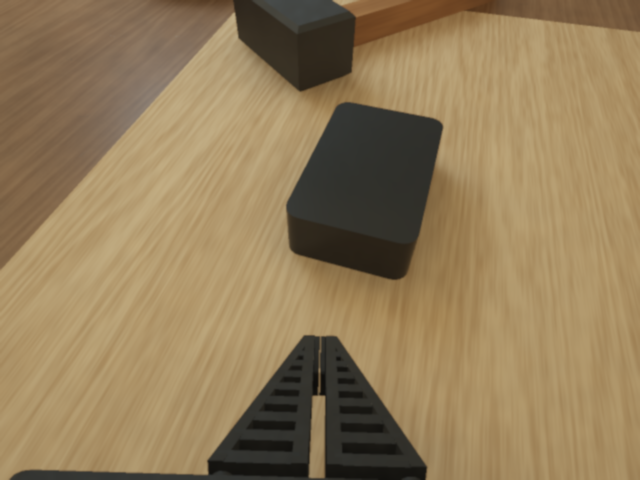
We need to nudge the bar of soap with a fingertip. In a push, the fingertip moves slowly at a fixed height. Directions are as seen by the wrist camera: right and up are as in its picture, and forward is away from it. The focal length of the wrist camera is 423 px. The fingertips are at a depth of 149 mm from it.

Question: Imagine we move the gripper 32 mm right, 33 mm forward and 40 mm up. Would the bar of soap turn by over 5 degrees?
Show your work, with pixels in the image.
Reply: The push goes from (320, 346) to (393, 233).
In the image, it goes mostly up.
The center of mass is at (369, 182). Projected to the push's height, it's at (370, 174).
The push's line passes right of the center of mass.
Pushing up, right of the center of mass, turns it counterclockwise.
Answer: Yes.

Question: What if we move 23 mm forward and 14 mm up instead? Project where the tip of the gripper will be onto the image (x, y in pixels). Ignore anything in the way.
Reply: (320, 296)

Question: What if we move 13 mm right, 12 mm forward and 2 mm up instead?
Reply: (353, 334)
